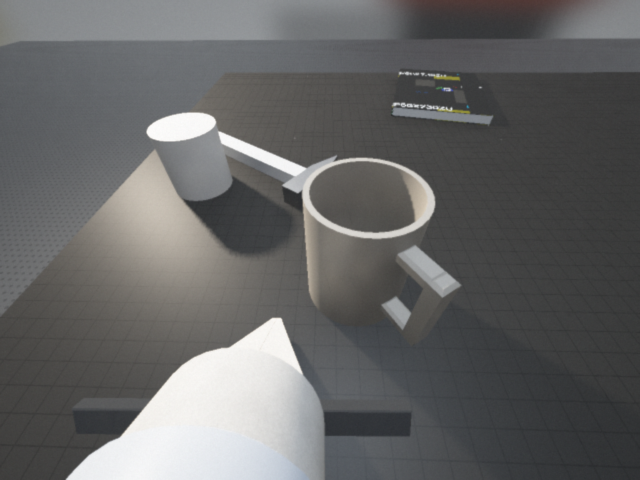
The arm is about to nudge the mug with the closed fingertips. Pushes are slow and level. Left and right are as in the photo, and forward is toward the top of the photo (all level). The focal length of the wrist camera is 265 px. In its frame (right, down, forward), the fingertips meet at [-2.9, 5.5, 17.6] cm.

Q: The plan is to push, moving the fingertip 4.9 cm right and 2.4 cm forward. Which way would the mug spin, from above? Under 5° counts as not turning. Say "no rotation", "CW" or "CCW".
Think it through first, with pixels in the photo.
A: The push goes from [277, 322] to [347, 291].
In the photo, it goes mostly right.
The center of mass is at [364, 258]. Projected to the push's height, it's at [359, 284].
The push's line passes through the center of mass.
Pushing right, through the center of mass, slides it with almost no turn.
Answer: no rotation

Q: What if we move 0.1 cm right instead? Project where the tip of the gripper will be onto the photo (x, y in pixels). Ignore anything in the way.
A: [278, 322]
